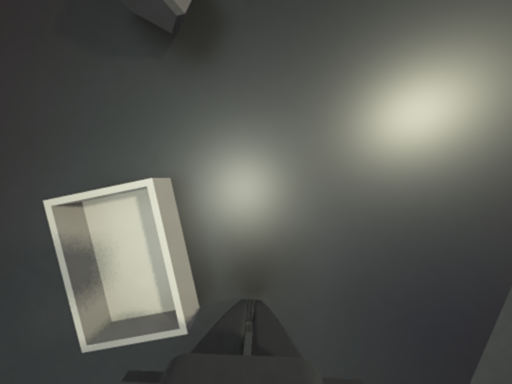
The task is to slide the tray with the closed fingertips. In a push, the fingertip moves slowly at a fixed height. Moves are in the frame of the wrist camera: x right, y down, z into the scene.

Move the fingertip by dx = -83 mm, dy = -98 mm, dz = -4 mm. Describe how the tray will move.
It slides, and turns counterclockwise by about 25° (seen from above).

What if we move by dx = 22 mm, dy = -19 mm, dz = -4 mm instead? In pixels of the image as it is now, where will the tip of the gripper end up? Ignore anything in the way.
(284, 277)
